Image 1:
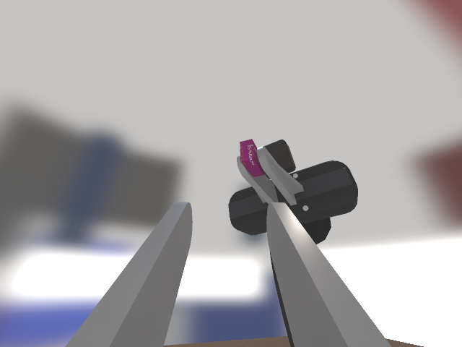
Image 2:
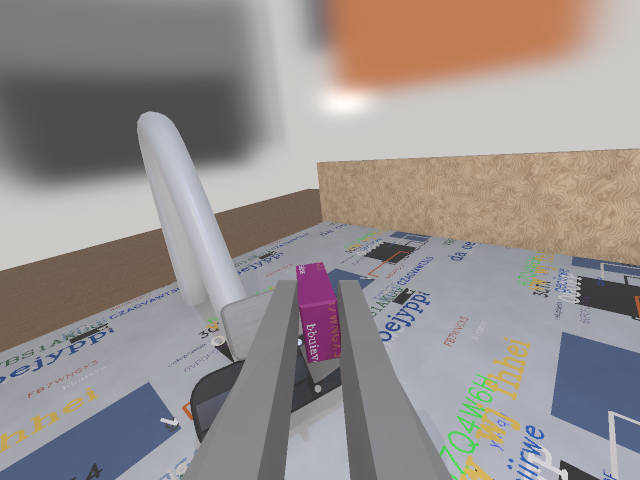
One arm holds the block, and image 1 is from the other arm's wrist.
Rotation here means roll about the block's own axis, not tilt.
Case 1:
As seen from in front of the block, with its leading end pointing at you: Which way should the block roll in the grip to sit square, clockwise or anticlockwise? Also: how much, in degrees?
Anticlockwise, 7°
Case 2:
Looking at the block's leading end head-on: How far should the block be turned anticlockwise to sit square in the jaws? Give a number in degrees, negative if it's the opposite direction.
+7
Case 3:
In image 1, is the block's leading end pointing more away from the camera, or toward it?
Toward
